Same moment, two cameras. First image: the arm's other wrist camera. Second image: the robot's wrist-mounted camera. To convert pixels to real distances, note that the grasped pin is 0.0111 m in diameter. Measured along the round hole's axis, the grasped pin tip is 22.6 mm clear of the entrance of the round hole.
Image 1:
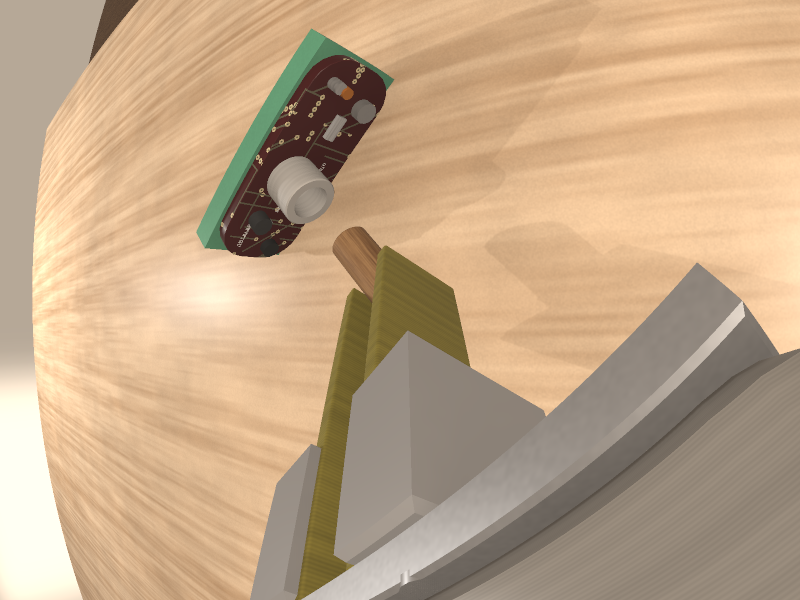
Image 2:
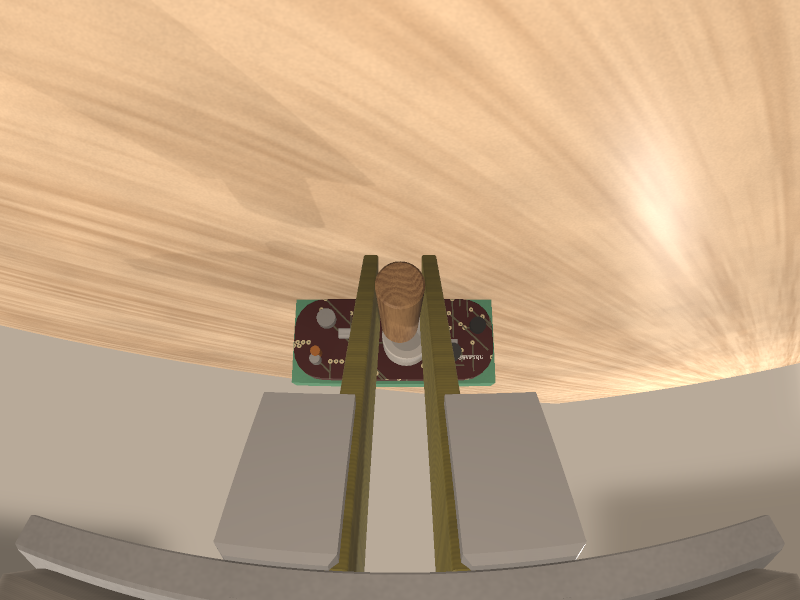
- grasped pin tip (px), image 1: (348, 240)
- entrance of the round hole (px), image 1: (310, 202)
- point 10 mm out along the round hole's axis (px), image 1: (326, 221)
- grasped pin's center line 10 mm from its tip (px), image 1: (367, 264)
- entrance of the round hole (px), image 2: (406, 335)
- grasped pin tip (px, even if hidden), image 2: (399, 325)
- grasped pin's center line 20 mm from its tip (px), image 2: (399, 309)
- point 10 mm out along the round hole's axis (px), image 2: (407, 328)
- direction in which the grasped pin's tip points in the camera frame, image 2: [0.00, 0.27, 0.96]
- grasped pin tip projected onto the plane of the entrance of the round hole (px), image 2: (399, 341)
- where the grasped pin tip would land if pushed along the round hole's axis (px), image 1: (309, 195)
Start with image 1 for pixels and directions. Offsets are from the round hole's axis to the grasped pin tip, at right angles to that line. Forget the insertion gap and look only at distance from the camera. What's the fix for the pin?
Move it away from the camera.
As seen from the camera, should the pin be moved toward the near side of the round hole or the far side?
far
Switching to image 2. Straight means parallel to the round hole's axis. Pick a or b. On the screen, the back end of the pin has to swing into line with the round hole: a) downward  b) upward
b
